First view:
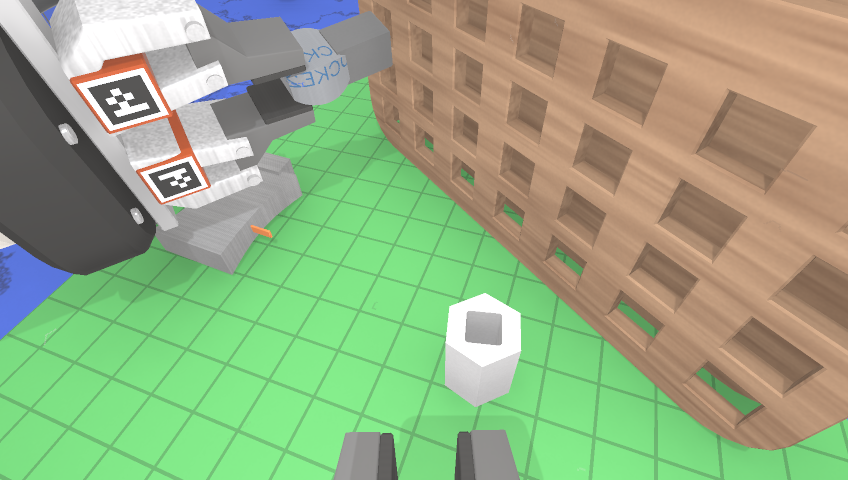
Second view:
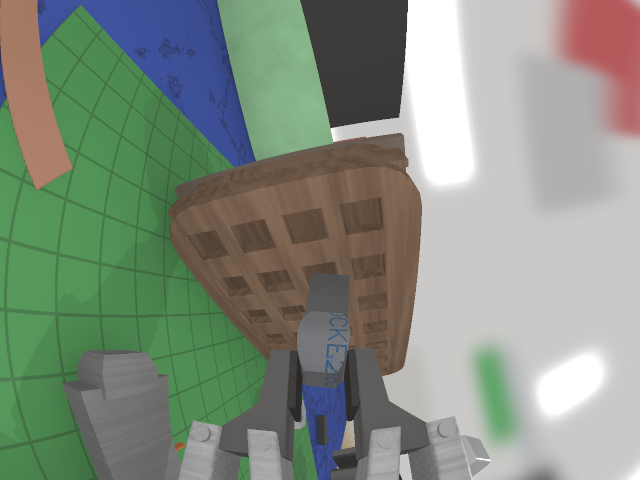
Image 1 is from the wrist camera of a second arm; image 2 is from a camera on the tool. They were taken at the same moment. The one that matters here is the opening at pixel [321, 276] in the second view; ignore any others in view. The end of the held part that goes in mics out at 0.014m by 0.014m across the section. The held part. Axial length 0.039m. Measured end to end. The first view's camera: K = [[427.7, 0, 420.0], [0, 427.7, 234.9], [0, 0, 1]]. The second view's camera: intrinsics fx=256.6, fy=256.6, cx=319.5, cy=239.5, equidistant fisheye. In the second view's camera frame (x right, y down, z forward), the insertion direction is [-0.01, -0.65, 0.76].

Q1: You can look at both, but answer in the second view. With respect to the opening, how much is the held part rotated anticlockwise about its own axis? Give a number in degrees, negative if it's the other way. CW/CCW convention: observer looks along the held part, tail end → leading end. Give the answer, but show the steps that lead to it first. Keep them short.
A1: Across its leading end, its midline runs from (313, 284) to (347, 286)
Matched to the opening, that would run from (313, 287) to (347, 284)
So it's rolled about 11° clockwise
Answer: -11

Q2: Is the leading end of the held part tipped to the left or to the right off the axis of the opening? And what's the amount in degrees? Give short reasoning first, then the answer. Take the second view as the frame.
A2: Leading end at (330, 286)
30 mm back along its center line: (323, 355)
If it were straight, that would be at (334, 357)
The difference has a component of 10.6 px to the left
At about 3.14 px/mm, that's 10.6 / 3.14 = 3.4 mm
Its tail end leans asin(3.4 / 30) = 7° that way, so its leading end points to the right
Answer: right, 7 degrees

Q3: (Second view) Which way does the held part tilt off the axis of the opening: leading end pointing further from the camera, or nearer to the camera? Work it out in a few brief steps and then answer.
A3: If it were straight, the held part would be seen about 51° from end-on
It's seen about 49° from end-on
Its tail end leans 51 - 49 = 2° nearer to the camera, so its leading end points further from the camera
Answer: further

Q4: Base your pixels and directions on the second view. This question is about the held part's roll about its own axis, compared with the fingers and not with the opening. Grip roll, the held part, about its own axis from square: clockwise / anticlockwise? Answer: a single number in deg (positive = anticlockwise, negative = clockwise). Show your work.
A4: Across its leading end, its midline runs from (313, 284) to (347, 286)
Square in the fingers, that would run from (313, 284) to (347, 286)
So it's rolled about 0°
Answer: 0

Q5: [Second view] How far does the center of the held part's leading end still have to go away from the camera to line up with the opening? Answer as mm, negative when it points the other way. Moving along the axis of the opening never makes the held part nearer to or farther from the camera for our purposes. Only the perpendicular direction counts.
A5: 7.5
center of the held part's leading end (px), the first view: (382, 38)
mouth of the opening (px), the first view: (420, 49)
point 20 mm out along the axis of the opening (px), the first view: (373, 64)
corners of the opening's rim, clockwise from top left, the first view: (408, 22), (431, 35), (431, 74), (410, 60)
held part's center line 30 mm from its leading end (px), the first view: (306, 69)
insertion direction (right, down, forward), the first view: [0.83, -0.44, 0.36]
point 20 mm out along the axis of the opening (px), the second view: (322, 314)
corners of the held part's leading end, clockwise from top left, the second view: (312, 273), (348, 275), (346, 297), (314, 295)
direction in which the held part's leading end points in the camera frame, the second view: [0.10, -0.62, 0.78]
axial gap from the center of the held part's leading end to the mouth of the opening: 11.9 mm
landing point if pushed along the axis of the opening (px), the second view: (329, 264)
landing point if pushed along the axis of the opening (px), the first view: (409, 29)

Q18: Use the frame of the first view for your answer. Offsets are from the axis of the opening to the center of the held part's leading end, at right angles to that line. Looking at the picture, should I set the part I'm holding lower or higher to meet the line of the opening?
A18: lower

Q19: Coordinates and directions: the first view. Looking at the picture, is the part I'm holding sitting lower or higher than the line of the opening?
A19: higher
